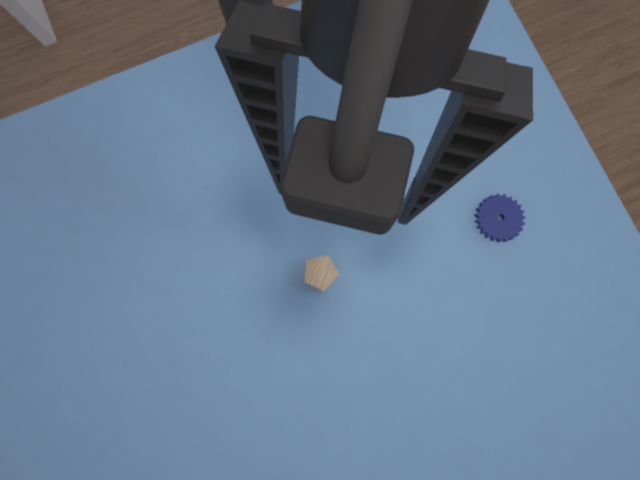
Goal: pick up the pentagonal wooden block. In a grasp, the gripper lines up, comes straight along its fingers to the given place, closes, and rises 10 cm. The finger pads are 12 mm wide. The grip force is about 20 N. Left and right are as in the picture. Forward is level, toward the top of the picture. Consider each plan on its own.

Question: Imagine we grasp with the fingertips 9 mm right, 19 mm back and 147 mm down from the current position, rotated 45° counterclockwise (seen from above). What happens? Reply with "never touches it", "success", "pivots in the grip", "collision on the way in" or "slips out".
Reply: collision on the way in

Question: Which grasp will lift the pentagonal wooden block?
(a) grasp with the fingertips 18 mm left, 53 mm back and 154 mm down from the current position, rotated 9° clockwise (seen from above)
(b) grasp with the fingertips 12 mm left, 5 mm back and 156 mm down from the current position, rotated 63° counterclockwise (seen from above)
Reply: (a)

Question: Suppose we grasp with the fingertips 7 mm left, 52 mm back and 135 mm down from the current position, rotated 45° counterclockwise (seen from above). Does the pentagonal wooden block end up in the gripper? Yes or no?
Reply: No

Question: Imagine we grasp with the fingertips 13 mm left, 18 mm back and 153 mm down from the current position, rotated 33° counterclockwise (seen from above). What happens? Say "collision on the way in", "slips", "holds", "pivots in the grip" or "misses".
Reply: slips

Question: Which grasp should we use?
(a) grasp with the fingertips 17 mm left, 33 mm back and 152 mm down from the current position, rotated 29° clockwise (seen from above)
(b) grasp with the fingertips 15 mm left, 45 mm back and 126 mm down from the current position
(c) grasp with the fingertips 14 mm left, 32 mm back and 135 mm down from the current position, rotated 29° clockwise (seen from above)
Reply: (a)

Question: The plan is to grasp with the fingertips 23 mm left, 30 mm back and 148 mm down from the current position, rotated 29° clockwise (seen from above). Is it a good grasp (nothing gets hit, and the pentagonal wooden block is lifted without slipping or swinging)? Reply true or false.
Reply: true

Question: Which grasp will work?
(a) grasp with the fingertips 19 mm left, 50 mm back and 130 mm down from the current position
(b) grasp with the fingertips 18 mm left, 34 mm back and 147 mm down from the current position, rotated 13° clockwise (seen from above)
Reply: (b)
